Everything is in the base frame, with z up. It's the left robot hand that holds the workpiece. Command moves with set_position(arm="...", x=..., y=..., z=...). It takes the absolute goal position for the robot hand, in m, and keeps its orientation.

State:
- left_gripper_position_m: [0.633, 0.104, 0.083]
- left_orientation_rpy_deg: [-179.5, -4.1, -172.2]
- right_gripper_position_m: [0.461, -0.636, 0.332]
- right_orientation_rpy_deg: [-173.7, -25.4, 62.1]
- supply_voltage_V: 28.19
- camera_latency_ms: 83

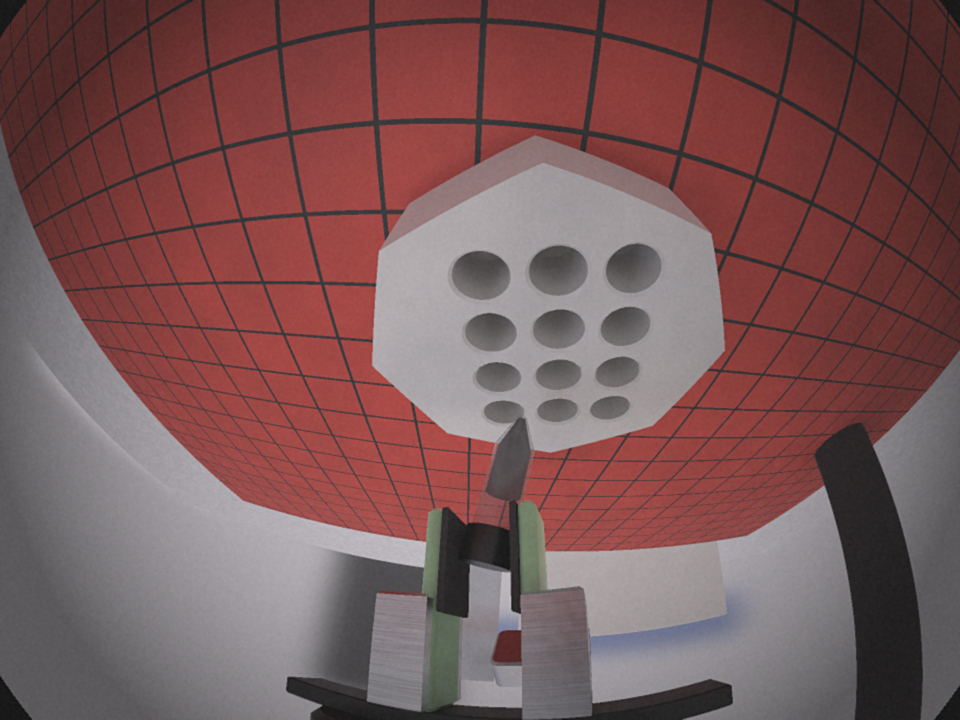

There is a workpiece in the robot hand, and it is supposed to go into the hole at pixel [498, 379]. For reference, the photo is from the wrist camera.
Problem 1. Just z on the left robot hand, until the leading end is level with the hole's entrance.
set_position(arm="left", x=0.633, y=0.104, z=0.072)
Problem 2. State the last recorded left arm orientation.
[-179.5, -4.1, -172.2]
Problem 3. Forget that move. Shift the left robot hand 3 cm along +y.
set_position(arm="left", x=0.633, y=0.134, z=0.083)
